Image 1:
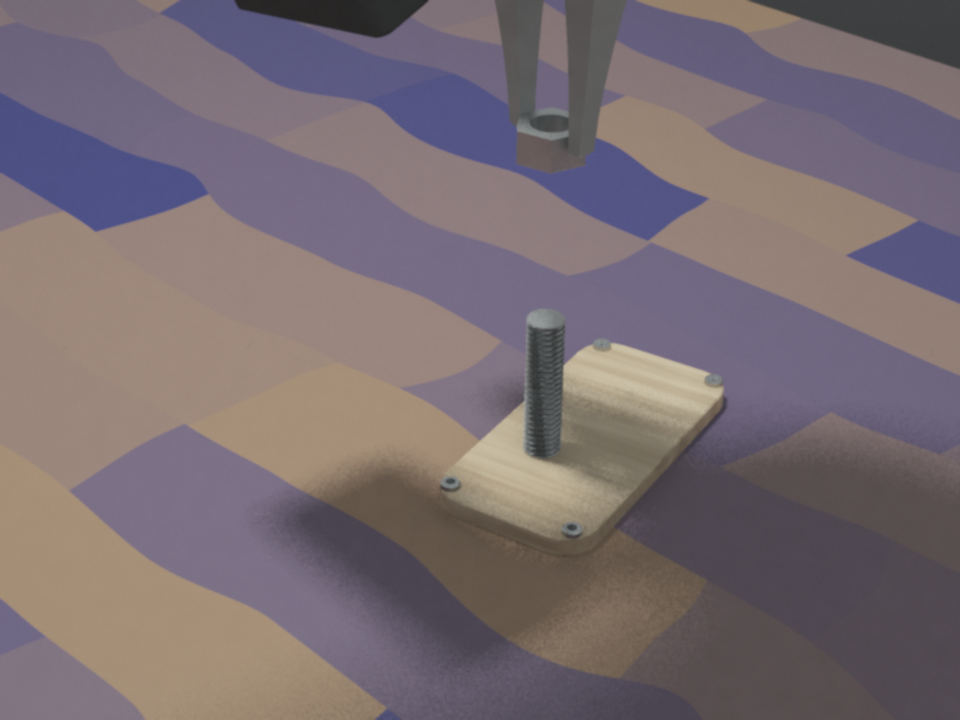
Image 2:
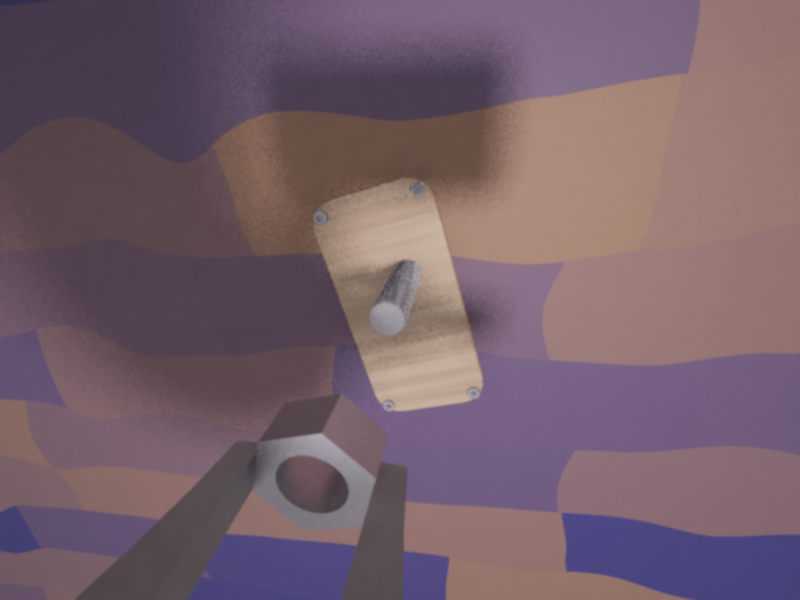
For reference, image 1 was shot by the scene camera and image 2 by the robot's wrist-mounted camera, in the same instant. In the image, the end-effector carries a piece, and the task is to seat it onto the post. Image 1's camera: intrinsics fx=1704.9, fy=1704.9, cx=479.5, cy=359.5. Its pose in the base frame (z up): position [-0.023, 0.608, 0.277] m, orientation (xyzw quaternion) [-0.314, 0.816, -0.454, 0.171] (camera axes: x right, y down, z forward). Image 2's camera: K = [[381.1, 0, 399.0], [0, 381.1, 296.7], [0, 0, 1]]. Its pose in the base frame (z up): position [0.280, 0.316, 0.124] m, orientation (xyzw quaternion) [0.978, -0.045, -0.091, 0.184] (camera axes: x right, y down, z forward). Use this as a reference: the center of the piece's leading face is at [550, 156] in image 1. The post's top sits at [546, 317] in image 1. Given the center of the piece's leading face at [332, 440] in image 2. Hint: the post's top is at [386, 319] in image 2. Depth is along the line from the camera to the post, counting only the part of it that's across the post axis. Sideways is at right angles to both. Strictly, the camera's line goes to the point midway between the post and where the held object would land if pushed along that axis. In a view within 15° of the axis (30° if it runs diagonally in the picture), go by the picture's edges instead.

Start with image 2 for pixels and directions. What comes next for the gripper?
It's lined up and straight, so push it straight on.
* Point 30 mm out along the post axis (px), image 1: [548, 228]
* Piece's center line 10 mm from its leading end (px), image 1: [551, 124]
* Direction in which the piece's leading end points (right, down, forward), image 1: [-0.01, 0.85, 0.53]
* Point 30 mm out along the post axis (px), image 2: [362, 372]
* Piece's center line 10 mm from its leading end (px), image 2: [312, 484]
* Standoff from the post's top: 52.7 mm
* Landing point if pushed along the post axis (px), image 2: [386, 319]
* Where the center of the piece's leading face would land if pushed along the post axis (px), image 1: [545, 317]
